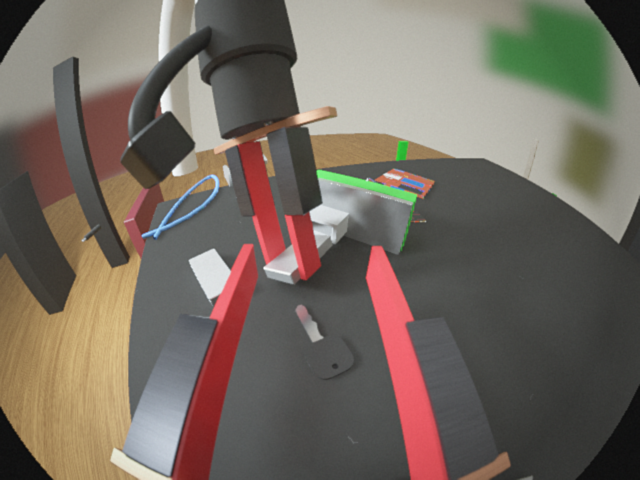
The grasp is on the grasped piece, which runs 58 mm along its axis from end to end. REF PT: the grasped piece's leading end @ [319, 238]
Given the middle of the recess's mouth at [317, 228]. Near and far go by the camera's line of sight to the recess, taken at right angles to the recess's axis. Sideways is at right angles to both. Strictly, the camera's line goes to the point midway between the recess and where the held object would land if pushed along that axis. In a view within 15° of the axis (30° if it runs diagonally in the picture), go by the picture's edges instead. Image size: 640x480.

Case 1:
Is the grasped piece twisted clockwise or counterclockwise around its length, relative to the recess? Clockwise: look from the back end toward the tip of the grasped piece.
counterclockwise
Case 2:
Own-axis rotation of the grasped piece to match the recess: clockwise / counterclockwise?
clockwise
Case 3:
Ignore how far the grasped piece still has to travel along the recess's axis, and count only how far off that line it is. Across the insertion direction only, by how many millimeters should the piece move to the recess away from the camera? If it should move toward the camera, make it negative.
+4.5 mm
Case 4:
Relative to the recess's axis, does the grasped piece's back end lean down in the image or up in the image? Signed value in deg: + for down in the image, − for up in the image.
-1
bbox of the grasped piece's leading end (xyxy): [306, 234, 332, 244]
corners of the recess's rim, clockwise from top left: [305, 219], [331, 228], [330, 237], [305, 228]
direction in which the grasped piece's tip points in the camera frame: [0.53, -0.46, 0.71]
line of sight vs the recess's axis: 44 deg
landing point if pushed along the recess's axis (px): [325, 232]
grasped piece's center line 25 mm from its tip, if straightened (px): [303, 253]
